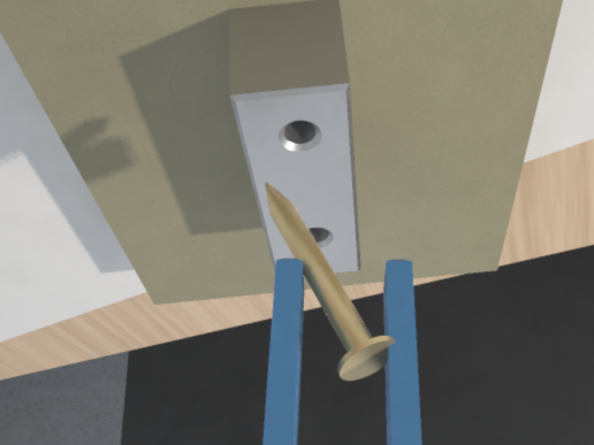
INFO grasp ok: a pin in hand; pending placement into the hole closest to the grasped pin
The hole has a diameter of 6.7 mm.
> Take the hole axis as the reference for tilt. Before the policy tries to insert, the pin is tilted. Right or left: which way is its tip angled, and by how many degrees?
Left, 21 degrees

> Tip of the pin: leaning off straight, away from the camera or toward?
Away

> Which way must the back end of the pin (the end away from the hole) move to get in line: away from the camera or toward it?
Away from the camera

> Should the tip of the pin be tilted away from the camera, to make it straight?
No

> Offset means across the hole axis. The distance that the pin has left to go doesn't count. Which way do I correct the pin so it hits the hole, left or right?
right

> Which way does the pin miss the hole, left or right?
left

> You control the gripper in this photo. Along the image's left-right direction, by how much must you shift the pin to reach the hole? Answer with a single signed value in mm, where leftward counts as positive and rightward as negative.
-7.2 mm

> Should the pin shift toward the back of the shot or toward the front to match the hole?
Toward the front
